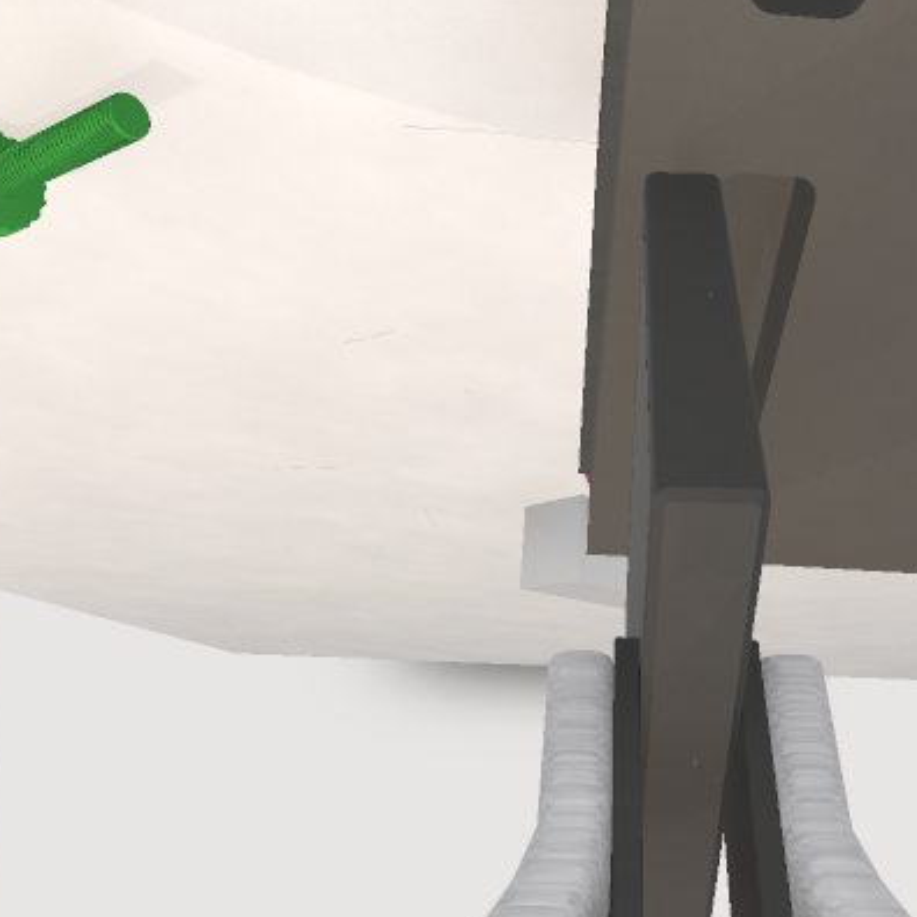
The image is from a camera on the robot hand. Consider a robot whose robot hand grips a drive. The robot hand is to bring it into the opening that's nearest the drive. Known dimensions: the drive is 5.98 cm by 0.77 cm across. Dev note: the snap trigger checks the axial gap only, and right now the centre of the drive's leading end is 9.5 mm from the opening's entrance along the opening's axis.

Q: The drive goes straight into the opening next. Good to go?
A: No. Swing the drive's rear end 13° further from the camera, pivoting on its leading end. Twist it 3° clockwise, as seen from its rear end. Move the drive 7.2 mm to the right and 5.1 mm further from the camera. Then push it straight in.
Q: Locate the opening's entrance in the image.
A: x=725, y=389
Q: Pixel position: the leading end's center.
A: x=666, y=418
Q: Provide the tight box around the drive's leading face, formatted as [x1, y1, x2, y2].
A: [631, 175, 713, 601]
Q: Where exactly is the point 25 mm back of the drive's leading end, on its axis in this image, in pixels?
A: x=673, y=558
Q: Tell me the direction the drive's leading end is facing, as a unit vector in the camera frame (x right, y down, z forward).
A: [0.00, -0.64, 0.77]
